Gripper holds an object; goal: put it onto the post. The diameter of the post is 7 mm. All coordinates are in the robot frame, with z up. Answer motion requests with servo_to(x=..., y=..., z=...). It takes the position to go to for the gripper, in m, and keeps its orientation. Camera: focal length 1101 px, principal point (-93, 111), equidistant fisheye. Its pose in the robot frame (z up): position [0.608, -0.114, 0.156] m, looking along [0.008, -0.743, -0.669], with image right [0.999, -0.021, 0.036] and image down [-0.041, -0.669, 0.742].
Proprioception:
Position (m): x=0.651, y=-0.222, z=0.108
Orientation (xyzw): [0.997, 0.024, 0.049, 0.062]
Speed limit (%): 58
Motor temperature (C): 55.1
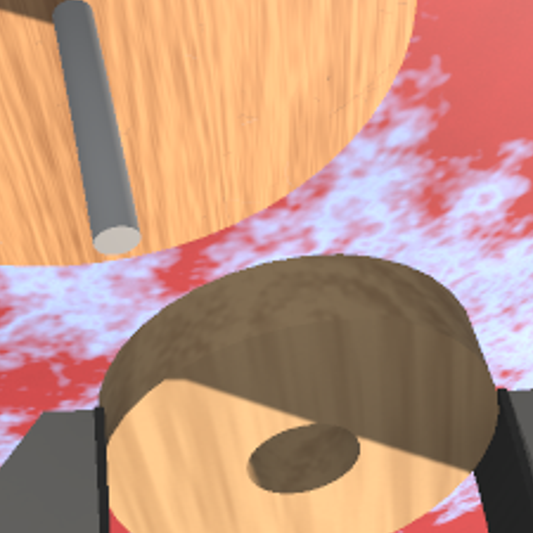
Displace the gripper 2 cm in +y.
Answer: servo_to(x=0.651, y=-0.202, z=0.108)

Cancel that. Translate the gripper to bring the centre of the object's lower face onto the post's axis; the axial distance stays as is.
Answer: servo_to(x=0.638, y=-0.240, z=0.108)
